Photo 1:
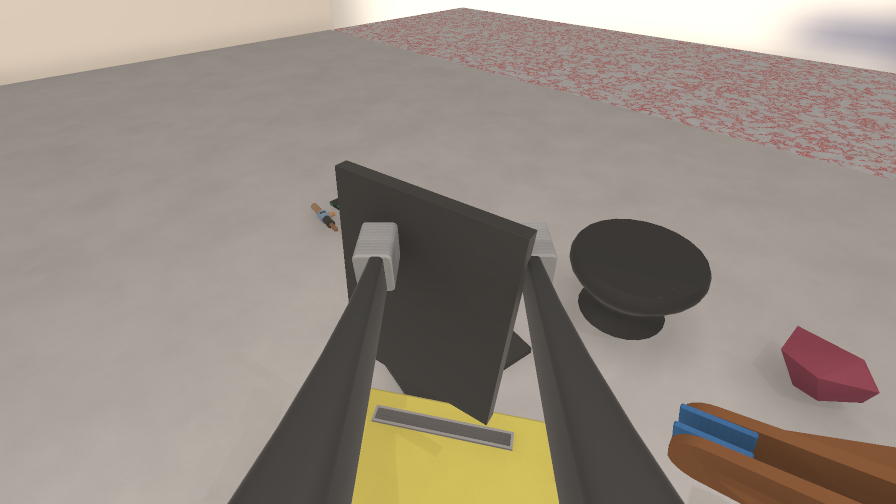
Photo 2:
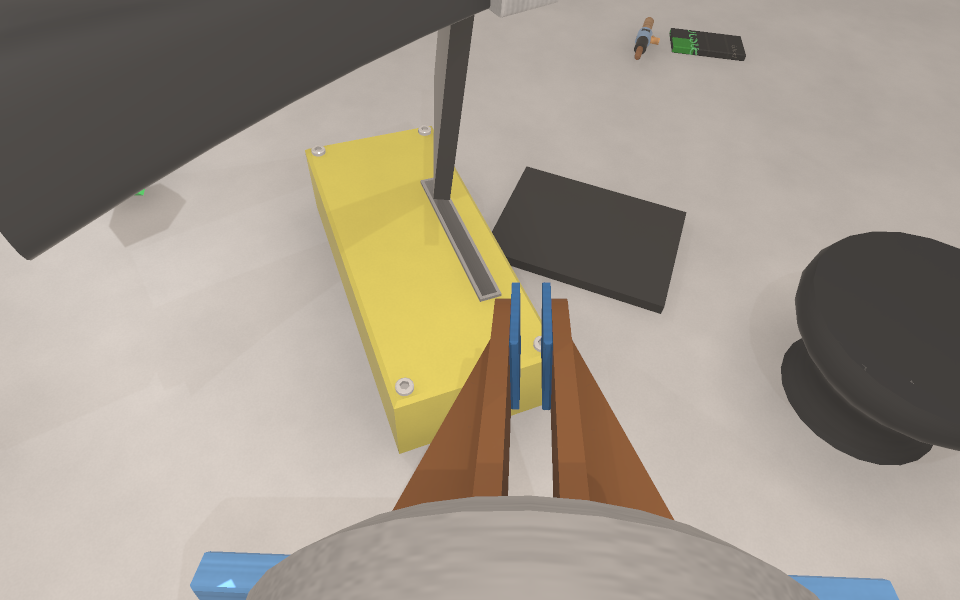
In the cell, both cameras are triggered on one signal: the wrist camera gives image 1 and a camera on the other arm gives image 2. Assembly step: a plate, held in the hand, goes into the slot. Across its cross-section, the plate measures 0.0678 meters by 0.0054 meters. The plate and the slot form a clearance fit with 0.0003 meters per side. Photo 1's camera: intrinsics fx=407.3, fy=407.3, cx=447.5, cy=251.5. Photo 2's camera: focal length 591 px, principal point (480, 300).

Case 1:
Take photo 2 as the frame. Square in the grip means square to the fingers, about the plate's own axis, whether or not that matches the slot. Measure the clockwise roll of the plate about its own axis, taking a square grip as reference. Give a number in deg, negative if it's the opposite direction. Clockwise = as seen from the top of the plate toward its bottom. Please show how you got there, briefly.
Across its bottom, its midline runs from (433, 131) to (448, 132)
Square in the fingers, that would run from (434, 133) to (447, 129)
So it's rolled about 31° clockwise
Final answer: 31
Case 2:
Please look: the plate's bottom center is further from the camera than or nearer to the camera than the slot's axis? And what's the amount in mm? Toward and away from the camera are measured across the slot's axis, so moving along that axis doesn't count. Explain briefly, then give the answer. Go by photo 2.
Photo 2: bottom at (441, 131), slot at (457, 232)
Photo 1: bottom at (418, 378), slot at (441, 425)
Let g be the gap along the axis, d the offset away from photo 2's camera, and s the offset to the right in photo 2
s ≈ -7.2 mm
In photo 2 it looks 35.4 mm out along the axis: 0.7 g + 0.71 d + 0.01 s = 35.4
In photo 1 it looks -8.9 mm across the axis (right is positive): -0.8 d + 0.59 s = -8.9
Solving: g = 44.8 mm, d = 5.8 mm
Final answer: 5.8 mm further
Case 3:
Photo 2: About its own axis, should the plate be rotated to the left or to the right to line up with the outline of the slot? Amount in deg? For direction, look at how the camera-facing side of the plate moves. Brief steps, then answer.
Across its bottom, its midline runs from (433, 131) to (448, 132)
Matched to the slot, that would run from (434, 132) to (448, 130)
So it's rolled about 19° to the left
Final answer: 19 deg right
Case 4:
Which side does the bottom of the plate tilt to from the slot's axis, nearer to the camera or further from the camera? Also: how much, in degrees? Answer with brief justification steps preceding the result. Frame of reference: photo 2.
If it were straight, the plate would be seen about 54° from end-on
It's seen about 51° from end-on
Its top leans 54 - 51 = 3° nearer to the camera, so its bottom points further from the camera
Final answer: 3 deg further
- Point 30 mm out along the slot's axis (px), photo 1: (440, 391)
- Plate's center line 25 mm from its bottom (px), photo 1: (420, 338)
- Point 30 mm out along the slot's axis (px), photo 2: (460, 175)
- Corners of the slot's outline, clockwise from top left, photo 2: (424, 181), (437, 178), (497, 291), (482, 296)
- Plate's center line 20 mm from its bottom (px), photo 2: (446, 82)
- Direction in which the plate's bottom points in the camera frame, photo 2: [-0.14, 0.58, 0.81]
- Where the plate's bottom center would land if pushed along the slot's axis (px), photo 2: (440, 222)
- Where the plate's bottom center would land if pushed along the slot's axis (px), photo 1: (423, 431)
